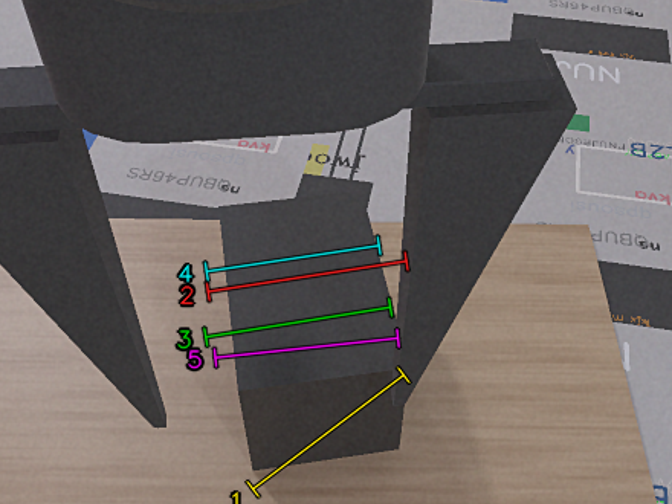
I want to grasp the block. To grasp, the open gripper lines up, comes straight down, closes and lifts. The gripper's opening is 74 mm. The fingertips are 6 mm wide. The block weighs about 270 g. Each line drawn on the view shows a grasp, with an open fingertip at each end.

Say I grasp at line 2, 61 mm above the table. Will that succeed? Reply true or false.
false
